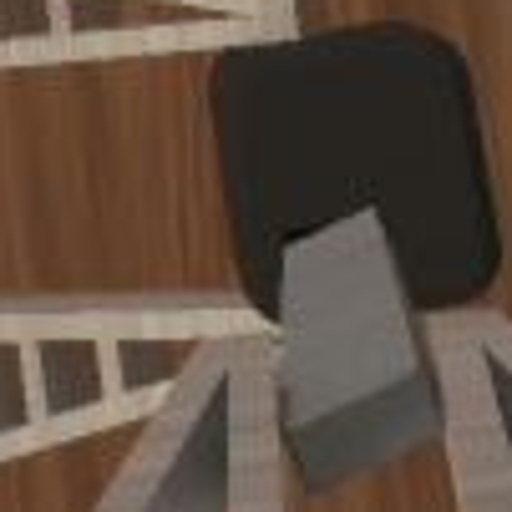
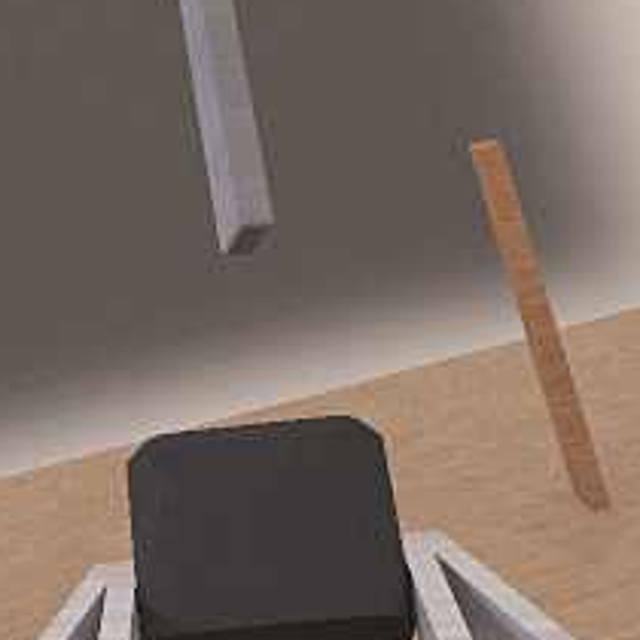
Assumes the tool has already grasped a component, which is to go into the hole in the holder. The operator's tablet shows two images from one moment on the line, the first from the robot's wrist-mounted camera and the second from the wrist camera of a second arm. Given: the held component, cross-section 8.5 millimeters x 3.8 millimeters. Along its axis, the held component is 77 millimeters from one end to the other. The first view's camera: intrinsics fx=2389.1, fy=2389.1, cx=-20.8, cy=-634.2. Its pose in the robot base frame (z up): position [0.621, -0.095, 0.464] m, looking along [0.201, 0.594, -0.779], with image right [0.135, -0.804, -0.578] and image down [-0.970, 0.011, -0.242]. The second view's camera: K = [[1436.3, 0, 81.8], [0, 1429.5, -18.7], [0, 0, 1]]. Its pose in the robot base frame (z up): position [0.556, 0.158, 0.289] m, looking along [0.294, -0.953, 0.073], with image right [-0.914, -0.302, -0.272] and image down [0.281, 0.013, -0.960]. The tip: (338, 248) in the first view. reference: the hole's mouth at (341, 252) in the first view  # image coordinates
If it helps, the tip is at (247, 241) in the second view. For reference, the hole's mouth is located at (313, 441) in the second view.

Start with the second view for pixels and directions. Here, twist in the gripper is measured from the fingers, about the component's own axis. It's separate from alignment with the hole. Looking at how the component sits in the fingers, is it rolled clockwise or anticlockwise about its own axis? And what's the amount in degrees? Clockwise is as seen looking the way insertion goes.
18° anticlockwise
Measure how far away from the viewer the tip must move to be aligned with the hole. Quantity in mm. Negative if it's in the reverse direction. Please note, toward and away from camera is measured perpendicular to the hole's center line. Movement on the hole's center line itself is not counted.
2.0
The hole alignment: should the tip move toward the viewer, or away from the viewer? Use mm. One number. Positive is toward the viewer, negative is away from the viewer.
-2.0
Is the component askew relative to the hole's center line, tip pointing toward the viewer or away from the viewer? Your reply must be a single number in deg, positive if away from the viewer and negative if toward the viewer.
5
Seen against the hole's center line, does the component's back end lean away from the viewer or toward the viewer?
Toward
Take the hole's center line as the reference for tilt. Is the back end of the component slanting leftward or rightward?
It slants leftward.
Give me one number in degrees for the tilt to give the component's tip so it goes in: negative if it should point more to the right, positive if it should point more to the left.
+2°
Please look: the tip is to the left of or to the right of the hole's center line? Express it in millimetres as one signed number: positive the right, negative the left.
-3.8
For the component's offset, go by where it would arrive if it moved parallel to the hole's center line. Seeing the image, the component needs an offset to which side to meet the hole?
The right
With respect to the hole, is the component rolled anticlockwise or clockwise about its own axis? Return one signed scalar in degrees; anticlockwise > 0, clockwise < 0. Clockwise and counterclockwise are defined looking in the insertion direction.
16
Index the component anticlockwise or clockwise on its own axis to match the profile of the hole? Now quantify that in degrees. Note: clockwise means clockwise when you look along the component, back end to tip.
16° clockwise
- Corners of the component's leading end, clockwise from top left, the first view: (283, 247), (373, 206), (393, 249), (303, 291)
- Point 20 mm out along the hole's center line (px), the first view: (365, 288)
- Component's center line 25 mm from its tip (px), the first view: (344, 291)
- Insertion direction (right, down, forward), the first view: [0.04, 0.21, 0.98]
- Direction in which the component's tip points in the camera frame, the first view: [0.13, 0.23, 0.97]
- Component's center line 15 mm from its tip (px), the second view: (226, 119)
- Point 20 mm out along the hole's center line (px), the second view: (285, 261)
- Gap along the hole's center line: 22.0 mm
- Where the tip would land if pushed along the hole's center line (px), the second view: (275, 440)
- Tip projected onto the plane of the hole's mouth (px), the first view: (314, 213)
